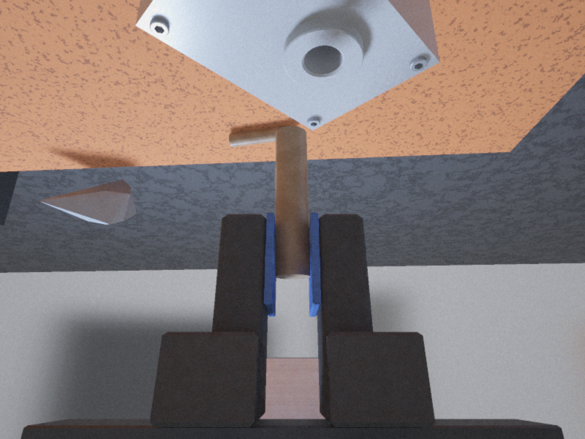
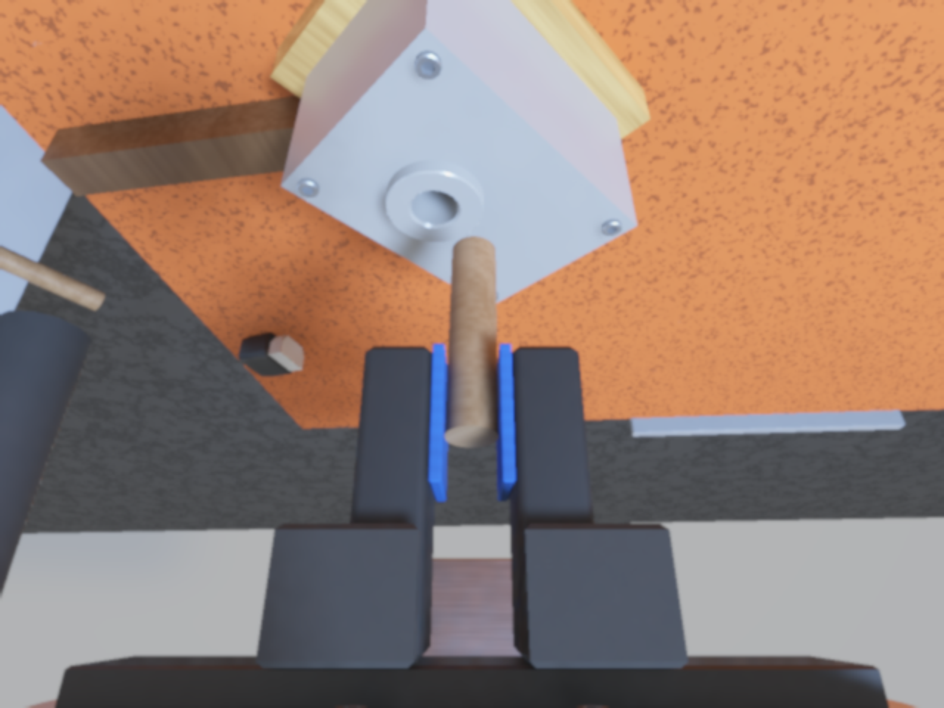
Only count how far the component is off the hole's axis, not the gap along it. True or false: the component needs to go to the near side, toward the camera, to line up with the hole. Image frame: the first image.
True

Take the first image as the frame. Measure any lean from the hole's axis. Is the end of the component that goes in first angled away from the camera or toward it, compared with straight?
toward

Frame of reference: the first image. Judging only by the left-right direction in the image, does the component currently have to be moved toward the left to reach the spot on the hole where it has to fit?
No

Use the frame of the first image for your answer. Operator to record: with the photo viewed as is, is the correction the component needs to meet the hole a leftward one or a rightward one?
Rightward

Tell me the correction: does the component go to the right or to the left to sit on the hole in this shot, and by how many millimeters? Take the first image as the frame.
To the right, 11.4 millimeters
